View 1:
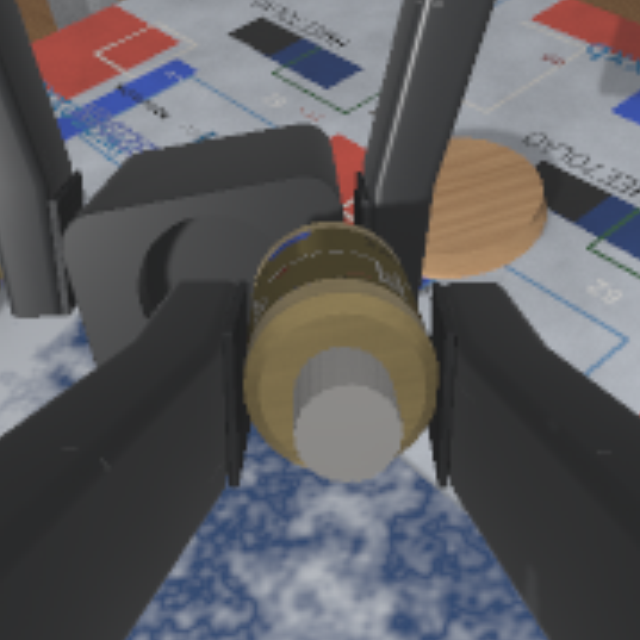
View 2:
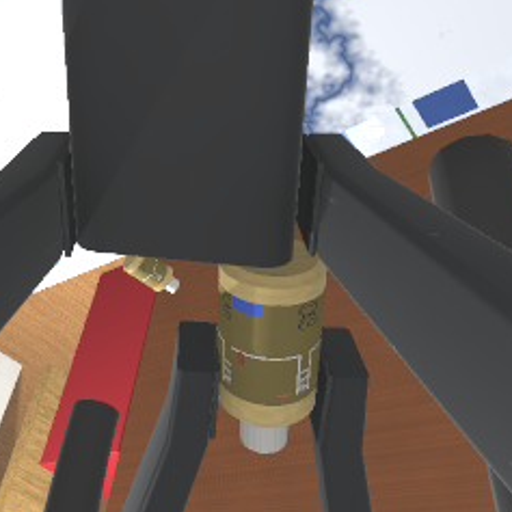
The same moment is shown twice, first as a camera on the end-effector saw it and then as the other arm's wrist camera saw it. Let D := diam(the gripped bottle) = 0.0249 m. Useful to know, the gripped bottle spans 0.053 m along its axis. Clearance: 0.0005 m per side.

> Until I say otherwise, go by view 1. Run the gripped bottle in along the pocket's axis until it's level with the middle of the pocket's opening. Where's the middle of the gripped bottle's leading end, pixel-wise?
(329, 282)

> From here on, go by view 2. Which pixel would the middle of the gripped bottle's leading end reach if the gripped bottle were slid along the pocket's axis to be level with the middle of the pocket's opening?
(274, 231)

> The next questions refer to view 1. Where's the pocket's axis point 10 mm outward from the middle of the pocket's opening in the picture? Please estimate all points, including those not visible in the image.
(211, 310)

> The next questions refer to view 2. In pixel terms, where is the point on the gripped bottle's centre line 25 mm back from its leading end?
(268, 346)

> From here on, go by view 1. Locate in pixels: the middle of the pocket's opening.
(216, 291)

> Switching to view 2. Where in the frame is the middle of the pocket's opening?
(191, 227)

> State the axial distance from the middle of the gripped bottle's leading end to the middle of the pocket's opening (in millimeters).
6.0

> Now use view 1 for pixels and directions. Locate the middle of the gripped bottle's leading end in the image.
(330, 293)

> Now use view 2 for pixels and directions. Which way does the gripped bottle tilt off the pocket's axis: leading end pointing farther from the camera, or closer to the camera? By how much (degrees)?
0°

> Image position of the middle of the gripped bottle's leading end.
(272, 254)

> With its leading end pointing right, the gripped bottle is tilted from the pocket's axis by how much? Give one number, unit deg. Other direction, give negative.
-1

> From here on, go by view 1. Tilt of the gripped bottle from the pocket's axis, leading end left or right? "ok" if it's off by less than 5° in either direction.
ok

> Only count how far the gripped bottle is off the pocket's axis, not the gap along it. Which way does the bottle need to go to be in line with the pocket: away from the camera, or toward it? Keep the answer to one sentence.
It needs to go away from the camera.

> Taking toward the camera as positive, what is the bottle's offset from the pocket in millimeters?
3.3 mm
